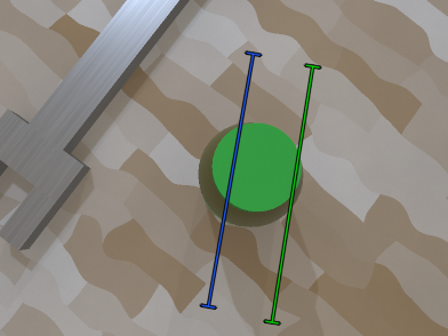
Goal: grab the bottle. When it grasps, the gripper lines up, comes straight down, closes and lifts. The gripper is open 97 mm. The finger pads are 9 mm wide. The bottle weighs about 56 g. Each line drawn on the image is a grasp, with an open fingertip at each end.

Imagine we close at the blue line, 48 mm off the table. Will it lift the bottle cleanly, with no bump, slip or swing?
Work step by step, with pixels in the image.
Open fingertips: (208, 306) and (253, 53)
Way in: clear.
The fingers overlap it by 30 mm from their tips.
Width at the pads: 37 mm
Once gripped, the pads press on it about 5° from head-on.
Weight: about 56 g
Center of mass: (246, 178), 6 mm horizontally from the middle of where it's gripped
The pads can hold that.
Answer: Yes.
